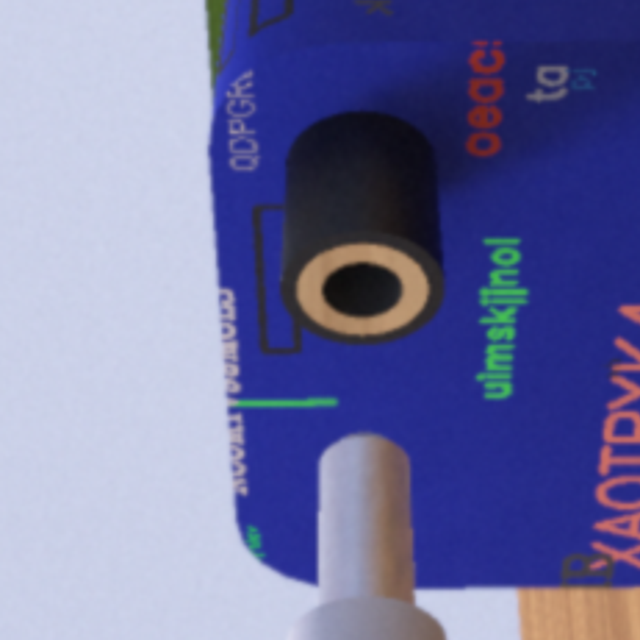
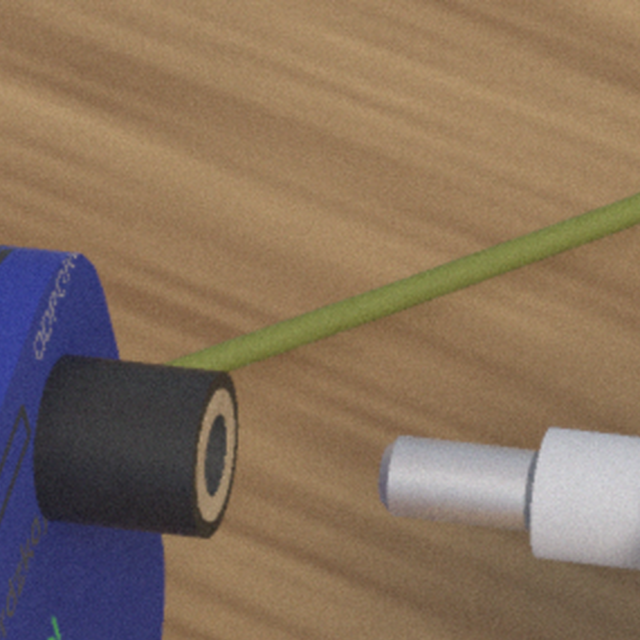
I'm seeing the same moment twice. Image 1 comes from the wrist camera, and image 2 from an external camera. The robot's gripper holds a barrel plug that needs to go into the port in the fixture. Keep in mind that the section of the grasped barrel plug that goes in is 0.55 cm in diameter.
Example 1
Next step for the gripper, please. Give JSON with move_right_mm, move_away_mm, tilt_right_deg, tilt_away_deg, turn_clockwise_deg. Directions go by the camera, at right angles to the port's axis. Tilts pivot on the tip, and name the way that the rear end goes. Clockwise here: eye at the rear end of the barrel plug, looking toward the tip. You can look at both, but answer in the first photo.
{"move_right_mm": 0.0, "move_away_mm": 0.0, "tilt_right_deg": 0, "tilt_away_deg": 0, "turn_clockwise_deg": 0}
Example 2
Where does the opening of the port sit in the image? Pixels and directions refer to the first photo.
(362, 289)
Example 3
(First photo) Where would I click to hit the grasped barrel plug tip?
(364, 452)
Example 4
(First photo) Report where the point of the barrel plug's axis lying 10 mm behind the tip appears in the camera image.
(366, 624)
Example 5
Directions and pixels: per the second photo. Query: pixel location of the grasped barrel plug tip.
(385, 474)
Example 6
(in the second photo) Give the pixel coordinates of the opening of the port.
(215, 455)
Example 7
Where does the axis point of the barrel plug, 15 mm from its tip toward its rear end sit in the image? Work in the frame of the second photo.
(602, 499)
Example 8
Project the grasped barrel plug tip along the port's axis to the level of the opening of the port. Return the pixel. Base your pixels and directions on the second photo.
(215, 454)
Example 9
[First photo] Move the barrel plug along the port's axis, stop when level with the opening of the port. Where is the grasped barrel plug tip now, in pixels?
(362, 289)
